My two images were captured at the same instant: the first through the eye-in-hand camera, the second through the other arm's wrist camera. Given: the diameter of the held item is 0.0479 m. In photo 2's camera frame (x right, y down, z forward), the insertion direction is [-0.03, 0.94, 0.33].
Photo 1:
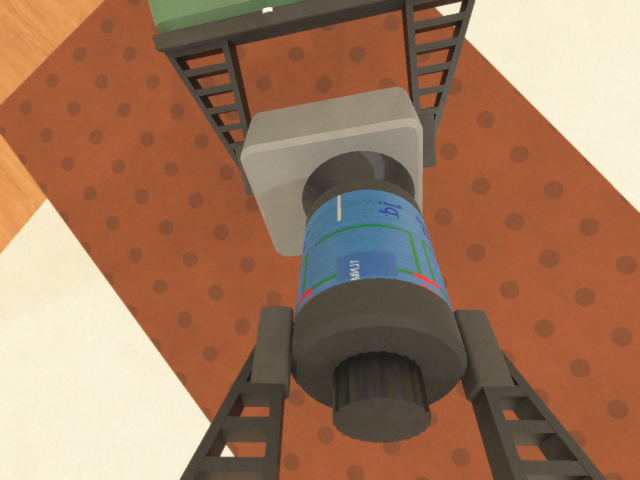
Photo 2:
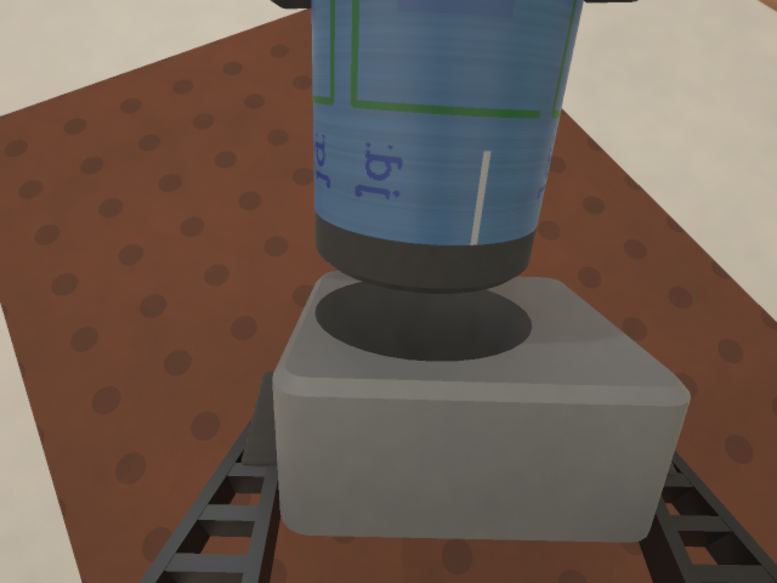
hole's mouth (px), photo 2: [421, 310]
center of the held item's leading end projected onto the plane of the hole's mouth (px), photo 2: [417, 303]
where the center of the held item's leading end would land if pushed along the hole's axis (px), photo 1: [360, 207]

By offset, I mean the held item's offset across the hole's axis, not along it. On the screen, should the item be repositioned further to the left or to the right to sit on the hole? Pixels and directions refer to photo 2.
It should be repositioned further to the right.

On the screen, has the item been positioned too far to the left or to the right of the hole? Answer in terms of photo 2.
It has been positioned too far to the left.

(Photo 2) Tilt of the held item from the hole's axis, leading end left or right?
left

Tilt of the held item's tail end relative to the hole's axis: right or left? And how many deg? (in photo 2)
right, 2 degrees
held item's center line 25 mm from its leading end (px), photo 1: [366, 267]

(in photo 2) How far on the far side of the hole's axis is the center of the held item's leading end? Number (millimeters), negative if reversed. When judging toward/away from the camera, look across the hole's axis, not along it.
4.1

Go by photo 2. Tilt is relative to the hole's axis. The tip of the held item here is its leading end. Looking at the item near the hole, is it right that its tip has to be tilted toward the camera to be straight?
Yes

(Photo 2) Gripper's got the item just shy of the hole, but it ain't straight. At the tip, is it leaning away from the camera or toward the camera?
Away
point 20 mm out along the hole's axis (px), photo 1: [361, 231]
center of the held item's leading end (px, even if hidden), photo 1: [363, 226]
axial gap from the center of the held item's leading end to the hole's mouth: 12.5 mm
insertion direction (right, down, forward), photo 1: [0.01, -0.69, 0.72]
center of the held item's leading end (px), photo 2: [420, 252]
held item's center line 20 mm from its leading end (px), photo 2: [428, 163]
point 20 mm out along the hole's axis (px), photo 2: [427, 224]
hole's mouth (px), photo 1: [357, 200]
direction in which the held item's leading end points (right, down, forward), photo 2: [-0.05, 0.90, 0.42]
